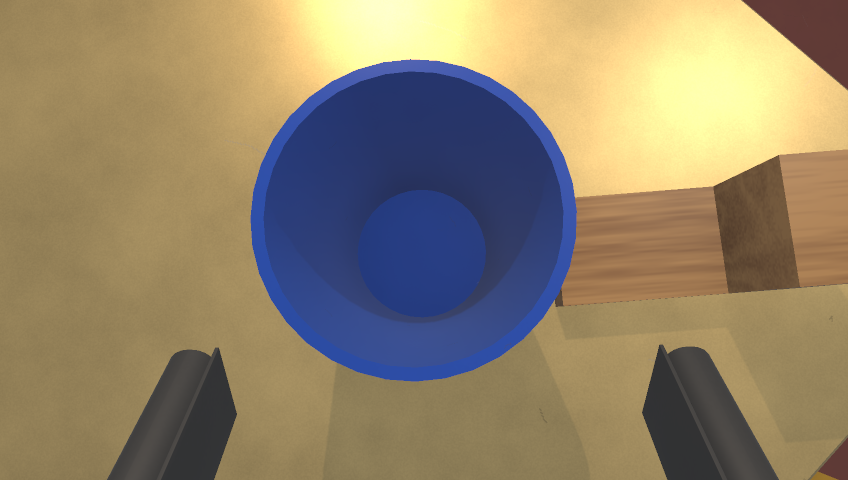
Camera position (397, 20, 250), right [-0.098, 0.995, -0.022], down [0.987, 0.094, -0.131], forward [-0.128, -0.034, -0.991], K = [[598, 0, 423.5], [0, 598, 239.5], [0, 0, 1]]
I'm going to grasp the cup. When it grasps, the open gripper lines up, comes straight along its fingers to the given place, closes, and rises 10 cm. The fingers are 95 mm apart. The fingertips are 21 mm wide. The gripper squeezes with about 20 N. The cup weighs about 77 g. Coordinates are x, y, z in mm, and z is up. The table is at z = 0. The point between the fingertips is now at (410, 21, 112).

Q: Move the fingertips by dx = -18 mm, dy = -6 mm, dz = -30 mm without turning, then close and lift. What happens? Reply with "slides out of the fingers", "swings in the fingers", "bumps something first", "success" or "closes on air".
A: success
